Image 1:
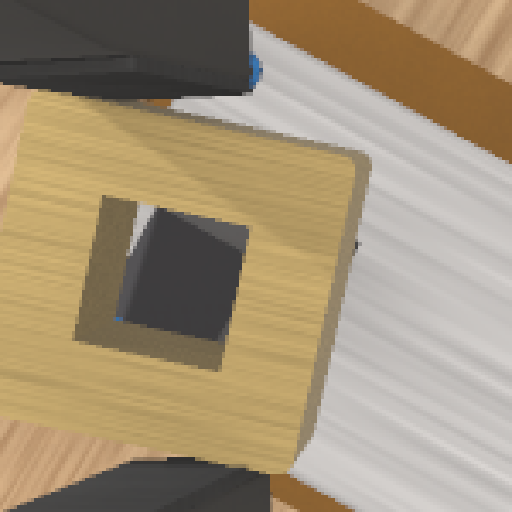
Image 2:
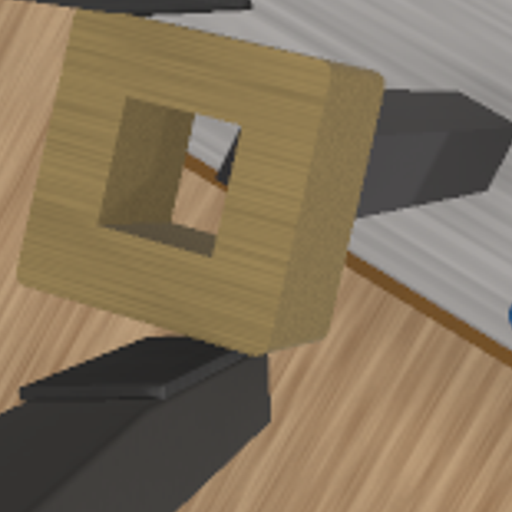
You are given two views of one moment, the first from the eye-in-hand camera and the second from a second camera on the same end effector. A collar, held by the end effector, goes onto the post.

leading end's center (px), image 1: (195, 268)
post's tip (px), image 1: (180, 284)
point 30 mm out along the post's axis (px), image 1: (56, 310)
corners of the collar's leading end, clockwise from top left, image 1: (77, 87), (375, 154), (312, 445), (16, 382)
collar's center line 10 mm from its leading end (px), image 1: (165, 282)
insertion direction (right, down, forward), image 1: [0.00, 0.00, 1.00]
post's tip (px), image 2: (279, 158)
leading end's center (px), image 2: (237, 177)
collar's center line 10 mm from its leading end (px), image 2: (176, 176)
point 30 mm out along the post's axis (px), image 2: (91, 175)
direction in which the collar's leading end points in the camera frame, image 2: [0.28, 0.05, 0.96]
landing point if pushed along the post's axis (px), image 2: (257, 174)
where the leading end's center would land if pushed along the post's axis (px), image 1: (207, 266)
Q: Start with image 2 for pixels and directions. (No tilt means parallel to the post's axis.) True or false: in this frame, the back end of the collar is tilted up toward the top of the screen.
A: True
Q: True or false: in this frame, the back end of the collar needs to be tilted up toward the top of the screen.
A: False
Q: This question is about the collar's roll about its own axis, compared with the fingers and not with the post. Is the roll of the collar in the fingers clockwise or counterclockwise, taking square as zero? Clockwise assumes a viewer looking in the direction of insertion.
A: clockwise
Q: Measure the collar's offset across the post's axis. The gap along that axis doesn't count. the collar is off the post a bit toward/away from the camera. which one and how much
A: away, 2 mm
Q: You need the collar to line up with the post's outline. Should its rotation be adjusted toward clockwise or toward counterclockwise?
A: It should be adjusted toward clockwise.
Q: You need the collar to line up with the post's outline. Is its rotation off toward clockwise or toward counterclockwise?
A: It's off toward counterclockwise.
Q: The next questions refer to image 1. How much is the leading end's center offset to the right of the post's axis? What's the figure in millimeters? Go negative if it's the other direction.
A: 2
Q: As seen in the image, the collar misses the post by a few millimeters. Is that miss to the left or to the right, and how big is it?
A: To the right, 2 mm
